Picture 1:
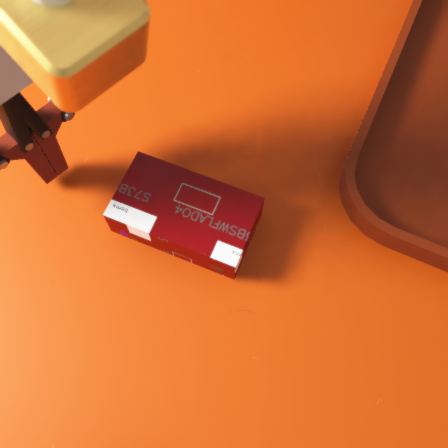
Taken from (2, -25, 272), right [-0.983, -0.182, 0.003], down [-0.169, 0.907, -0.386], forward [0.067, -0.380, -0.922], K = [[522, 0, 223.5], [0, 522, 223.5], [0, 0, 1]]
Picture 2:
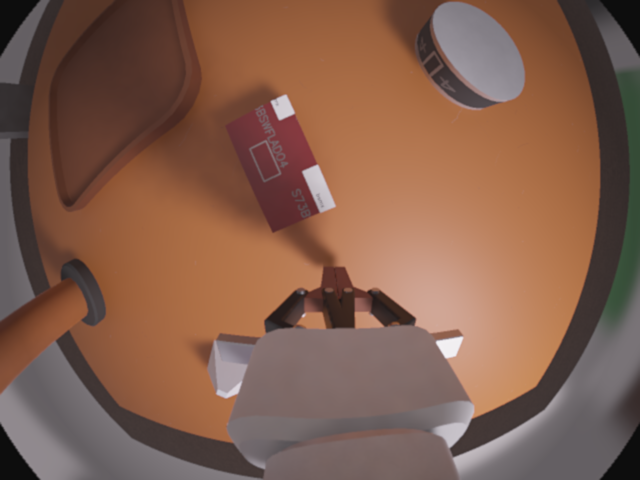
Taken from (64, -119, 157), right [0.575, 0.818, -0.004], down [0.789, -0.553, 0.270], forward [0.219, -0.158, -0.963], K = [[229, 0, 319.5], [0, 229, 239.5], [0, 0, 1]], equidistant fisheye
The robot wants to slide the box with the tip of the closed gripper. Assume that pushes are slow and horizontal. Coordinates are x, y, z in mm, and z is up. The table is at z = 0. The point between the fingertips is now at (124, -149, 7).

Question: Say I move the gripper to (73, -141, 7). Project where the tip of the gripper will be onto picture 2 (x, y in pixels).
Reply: (300, 207)

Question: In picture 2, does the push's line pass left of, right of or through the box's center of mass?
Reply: Through it

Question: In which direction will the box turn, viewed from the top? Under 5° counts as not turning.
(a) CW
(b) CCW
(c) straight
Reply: c
